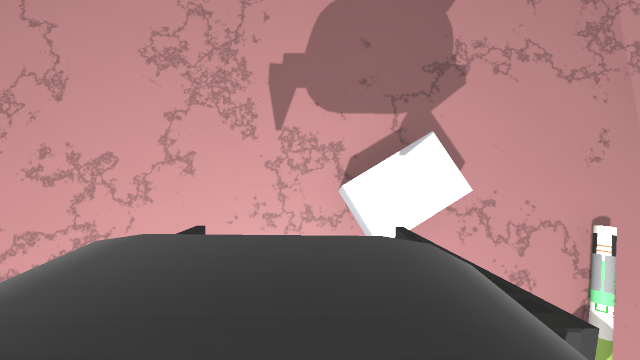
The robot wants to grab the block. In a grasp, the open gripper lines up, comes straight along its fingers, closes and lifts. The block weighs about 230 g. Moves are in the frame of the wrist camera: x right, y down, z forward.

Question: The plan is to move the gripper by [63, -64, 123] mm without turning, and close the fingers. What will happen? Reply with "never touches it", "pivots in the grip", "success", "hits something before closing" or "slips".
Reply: hits something before closing
